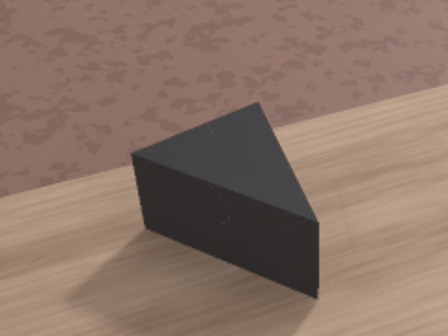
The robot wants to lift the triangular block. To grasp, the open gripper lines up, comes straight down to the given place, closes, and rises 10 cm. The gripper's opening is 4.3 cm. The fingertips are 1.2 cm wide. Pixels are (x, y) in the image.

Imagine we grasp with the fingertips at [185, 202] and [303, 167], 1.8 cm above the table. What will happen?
A finger hits the triangular block on the way in.
